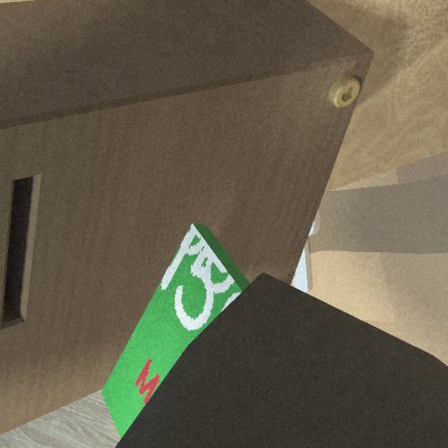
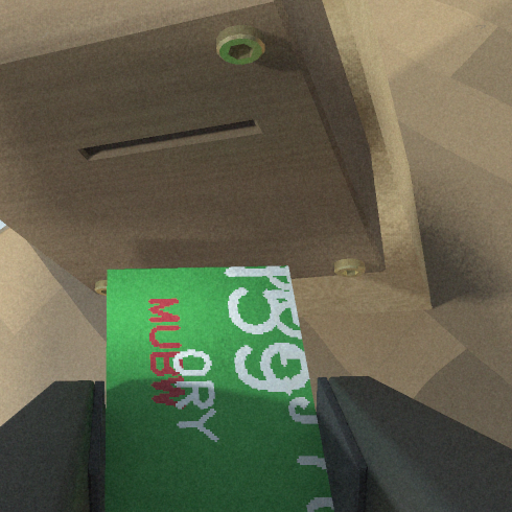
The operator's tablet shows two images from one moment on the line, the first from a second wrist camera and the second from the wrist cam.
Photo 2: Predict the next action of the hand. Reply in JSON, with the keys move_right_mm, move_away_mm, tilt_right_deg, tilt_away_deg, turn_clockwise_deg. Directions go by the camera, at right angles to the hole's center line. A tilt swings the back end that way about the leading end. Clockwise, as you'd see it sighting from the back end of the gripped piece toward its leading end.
{"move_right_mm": -4.6, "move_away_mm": -9.5, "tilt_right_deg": -5, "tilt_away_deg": 10, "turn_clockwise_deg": -22}

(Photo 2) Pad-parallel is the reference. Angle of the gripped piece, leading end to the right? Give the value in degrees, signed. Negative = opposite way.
0
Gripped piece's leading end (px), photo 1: (152, 308)
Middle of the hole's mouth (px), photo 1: (19, 256)
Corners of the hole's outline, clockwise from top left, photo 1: (15, 183), (36, 177), (21, 320), (3, 326)
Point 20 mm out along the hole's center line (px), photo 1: (88, 391)
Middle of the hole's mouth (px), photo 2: (166, 141)
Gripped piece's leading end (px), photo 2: (197, 270)
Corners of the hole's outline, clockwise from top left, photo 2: (81, 150), (252, 122), (257, 131), (89, 158)
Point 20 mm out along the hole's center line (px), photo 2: (159, 285)
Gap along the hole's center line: 14 mm
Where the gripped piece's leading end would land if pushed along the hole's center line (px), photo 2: (198, 176)
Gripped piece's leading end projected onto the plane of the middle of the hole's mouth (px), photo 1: (99, 227)

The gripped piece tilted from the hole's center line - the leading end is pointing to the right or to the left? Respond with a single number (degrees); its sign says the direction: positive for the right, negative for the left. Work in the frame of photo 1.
3
